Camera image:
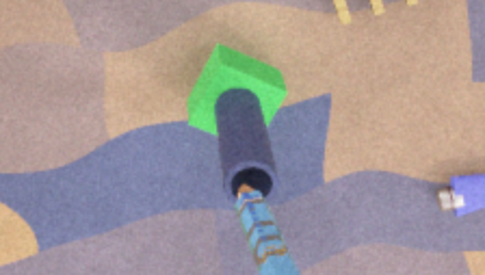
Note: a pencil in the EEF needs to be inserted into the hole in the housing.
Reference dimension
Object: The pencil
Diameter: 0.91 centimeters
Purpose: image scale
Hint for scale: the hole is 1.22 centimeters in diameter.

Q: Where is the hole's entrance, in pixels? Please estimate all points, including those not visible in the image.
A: [251, 185]
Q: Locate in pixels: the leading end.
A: [242, 184]
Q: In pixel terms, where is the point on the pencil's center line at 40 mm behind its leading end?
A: [273, 258]
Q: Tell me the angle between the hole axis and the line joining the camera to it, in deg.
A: 33°
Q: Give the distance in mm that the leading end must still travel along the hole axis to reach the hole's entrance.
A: 3.9 mm
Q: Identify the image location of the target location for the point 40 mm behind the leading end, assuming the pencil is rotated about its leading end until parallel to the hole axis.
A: [255, 273]
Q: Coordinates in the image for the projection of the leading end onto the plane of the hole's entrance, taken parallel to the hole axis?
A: [241, 177]
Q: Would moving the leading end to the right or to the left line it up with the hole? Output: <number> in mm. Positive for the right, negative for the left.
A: 2.5
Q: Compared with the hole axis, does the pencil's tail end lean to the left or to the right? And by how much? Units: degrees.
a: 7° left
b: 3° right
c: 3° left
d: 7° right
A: d
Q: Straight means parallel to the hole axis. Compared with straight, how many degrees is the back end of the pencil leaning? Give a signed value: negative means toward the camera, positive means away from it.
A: -5°
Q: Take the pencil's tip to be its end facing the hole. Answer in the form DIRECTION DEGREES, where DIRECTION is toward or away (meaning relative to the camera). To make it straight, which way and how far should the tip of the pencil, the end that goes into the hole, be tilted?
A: toward 5
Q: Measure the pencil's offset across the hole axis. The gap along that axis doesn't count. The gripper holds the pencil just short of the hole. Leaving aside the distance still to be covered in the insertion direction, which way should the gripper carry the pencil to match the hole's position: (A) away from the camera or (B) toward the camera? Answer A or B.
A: A
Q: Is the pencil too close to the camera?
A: Yes.
